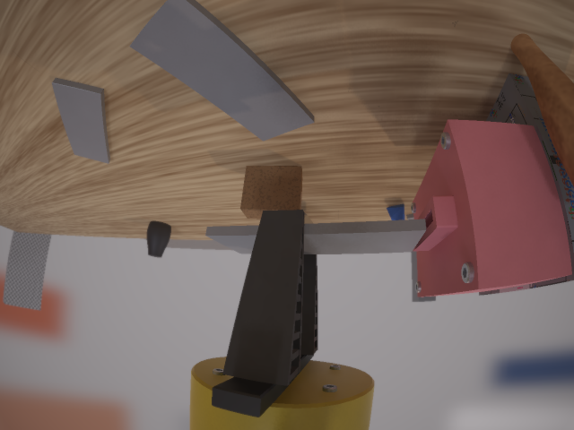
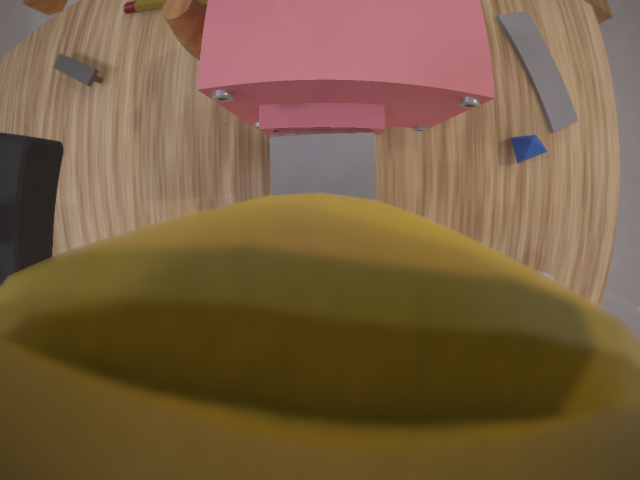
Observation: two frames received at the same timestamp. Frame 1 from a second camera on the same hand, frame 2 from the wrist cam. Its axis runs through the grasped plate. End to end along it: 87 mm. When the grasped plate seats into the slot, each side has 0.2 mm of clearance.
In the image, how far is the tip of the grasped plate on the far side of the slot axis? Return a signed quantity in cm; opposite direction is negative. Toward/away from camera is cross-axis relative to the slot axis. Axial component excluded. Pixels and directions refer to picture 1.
-0.12
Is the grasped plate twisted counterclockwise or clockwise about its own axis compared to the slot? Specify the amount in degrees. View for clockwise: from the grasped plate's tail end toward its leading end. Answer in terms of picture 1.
2° counterclockwise
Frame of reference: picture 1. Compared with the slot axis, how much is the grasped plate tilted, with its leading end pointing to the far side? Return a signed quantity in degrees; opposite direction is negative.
-2
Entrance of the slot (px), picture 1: (421, 228)
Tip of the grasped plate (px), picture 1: (417, 237)
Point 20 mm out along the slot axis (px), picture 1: (374, 229)
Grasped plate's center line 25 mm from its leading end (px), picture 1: (358, 240)
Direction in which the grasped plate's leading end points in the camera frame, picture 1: [0.95, -0.04, -0.30]
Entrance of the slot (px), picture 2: (322, 130)
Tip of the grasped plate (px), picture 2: (321, 134)
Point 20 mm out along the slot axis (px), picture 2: (322, 189)
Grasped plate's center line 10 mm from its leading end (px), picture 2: (322, 165)
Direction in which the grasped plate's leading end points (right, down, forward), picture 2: [-0.03, -0.98, -0.21]
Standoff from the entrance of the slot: 0.21 cm
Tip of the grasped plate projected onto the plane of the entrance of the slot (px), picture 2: (321, 128)
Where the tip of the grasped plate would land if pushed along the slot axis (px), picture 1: (422, 237)
